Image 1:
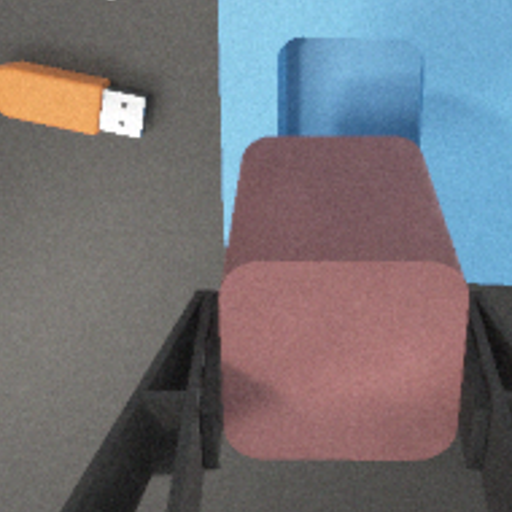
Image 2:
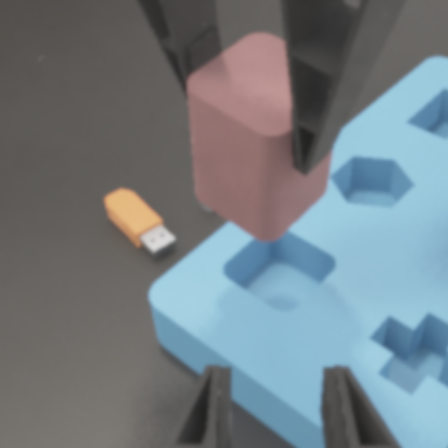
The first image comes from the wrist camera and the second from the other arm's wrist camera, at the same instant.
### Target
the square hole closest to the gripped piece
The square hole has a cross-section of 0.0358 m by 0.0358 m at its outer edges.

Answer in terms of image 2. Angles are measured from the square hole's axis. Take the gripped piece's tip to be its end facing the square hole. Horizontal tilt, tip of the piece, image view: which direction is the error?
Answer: Left
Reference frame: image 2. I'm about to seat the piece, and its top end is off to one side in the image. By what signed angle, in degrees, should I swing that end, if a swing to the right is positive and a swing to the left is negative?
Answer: -2°
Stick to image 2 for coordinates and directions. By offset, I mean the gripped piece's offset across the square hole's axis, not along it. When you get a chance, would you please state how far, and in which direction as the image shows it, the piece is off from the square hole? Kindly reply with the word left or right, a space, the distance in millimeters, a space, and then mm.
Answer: left 6.4 mm
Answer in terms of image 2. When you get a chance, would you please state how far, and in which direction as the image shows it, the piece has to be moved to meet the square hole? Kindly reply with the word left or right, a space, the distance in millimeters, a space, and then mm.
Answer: right 6.4 mm
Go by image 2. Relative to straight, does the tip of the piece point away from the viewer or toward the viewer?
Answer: away
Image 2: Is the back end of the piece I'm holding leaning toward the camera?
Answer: Yes.
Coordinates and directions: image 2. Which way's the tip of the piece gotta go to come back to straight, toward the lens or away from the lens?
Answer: Toward
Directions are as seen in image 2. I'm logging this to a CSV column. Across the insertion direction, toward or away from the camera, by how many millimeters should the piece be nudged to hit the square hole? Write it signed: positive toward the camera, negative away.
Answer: -6.1
